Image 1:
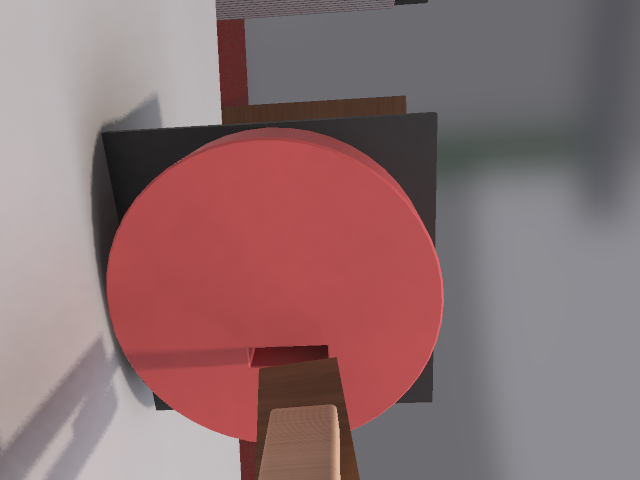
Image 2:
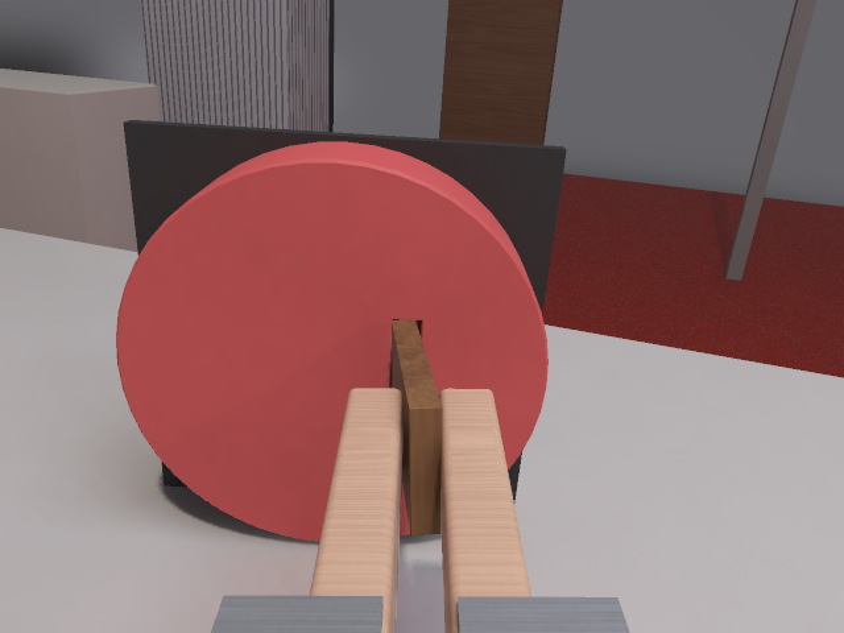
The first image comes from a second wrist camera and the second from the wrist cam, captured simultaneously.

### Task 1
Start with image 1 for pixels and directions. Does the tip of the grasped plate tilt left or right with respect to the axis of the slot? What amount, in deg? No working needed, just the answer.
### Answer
7 degrees left
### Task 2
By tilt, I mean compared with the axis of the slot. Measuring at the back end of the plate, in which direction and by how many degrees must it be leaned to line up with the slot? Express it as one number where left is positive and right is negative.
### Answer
+7°
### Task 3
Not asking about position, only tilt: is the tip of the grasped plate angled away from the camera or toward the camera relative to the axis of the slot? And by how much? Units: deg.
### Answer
4 degrees toward
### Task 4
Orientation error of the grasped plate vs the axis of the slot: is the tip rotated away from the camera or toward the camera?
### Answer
Toward
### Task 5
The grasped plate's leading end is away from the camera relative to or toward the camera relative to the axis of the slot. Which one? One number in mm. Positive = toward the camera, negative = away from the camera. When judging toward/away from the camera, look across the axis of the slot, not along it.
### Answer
1.0
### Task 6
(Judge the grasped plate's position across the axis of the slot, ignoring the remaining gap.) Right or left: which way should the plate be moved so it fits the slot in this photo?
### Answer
left
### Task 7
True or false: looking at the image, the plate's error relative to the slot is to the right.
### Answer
True
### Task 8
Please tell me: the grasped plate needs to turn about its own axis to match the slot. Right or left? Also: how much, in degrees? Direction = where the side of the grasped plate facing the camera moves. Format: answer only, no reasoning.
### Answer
3 degrees right
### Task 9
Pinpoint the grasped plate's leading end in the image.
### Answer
(299, 369)
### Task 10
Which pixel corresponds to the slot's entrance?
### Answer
(288, 356)
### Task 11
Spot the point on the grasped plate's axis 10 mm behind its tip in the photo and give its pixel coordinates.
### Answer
(300, 387)
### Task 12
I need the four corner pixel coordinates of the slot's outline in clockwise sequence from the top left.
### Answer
(247, 348), (327, 345), (328, 364), (250, 367)
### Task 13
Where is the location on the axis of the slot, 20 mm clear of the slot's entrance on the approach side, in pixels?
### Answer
(283, 387)
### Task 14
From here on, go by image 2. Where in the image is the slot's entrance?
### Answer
(404, 368)
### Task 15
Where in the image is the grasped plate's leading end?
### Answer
(403, 369)
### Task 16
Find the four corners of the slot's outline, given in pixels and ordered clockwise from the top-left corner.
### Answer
(392, 319), (421, 321), (415, 414), (387, 413)
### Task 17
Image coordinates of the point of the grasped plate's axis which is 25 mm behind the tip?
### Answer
(411, 407)
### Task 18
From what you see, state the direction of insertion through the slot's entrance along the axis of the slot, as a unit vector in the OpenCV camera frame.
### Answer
[0.01, -0.41, 0.91]
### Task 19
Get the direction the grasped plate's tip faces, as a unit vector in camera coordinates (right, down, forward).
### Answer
[-0.10, -0.31, 0.95]
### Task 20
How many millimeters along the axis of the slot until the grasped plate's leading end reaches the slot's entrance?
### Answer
9.3 mm
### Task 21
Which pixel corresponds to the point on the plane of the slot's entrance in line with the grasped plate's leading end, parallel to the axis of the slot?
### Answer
(404, 354)
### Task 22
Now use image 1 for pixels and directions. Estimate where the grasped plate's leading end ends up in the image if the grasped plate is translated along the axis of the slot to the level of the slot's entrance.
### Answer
(300, 355)
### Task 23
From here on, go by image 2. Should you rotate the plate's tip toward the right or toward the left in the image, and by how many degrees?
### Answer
Toward the right, 6°
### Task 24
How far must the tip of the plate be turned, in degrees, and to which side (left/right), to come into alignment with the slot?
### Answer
6 degrees, right
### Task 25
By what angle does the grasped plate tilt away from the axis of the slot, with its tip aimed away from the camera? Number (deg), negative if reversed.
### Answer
6
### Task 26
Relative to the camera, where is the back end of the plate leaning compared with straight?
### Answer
Toward the camera
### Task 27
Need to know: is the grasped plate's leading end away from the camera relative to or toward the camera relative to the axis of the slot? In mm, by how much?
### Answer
4.8 mm toward
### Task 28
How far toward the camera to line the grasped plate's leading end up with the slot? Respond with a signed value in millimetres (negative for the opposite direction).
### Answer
-4.8
